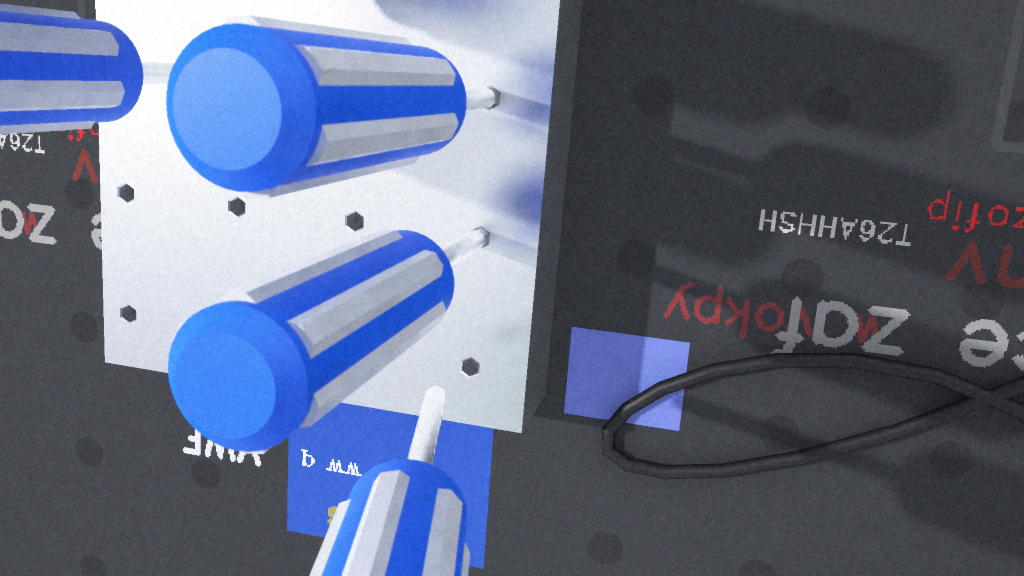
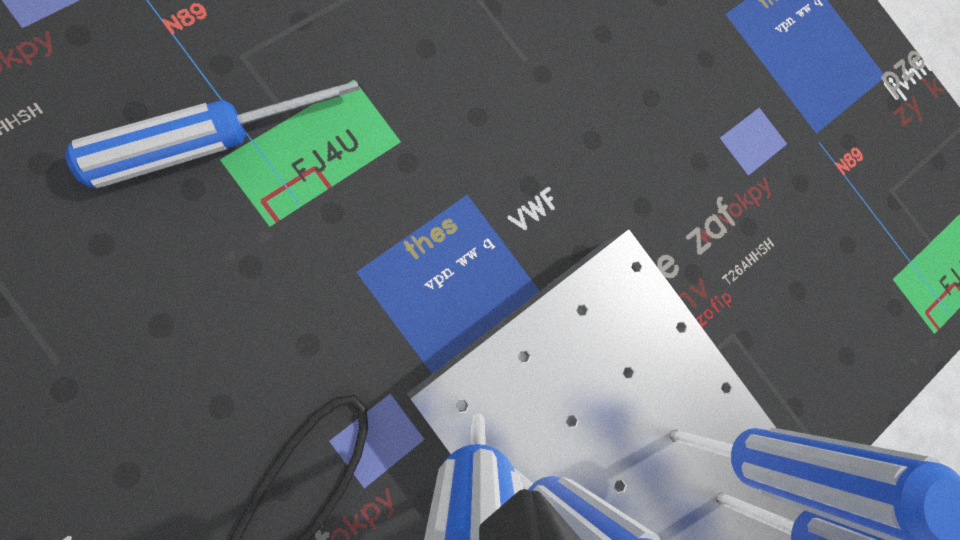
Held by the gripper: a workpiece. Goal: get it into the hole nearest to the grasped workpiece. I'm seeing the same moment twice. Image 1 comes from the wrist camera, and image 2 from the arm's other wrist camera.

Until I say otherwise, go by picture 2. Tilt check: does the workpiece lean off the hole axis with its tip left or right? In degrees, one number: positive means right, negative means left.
+10
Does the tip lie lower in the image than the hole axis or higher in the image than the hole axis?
lower
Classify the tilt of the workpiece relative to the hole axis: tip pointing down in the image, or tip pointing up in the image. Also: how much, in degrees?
up, 9 degrees
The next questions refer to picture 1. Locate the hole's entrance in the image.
(469, 367)
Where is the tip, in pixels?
(435, 394)
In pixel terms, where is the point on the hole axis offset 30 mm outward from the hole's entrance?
(434, 405)
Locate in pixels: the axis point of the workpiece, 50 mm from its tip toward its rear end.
(413, 488)
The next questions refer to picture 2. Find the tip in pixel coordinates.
(478, 419)
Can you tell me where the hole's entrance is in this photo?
(462, 406)
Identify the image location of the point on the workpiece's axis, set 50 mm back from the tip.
(477, 468)
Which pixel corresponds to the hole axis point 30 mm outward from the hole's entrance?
(474, 413)
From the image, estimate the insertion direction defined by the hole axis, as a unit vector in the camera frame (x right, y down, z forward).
[-0.18, 0.15, 0.97]
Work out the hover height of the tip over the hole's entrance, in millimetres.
29.9 mm
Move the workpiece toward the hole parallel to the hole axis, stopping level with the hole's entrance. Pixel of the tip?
(465, 411)
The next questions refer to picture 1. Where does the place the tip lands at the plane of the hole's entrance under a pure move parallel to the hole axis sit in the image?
(471, 358)
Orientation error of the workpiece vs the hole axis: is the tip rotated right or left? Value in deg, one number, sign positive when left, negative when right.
+14
